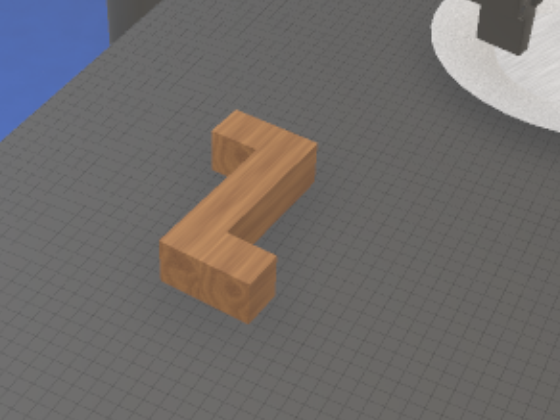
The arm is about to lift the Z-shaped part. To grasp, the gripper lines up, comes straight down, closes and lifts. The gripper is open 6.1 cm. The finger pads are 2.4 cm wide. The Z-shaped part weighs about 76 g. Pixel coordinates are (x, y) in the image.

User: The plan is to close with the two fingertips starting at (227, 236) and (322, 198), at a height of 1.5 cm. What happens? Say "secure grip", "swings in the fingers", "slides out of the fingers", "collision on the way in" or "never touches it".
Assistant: collision on the way in
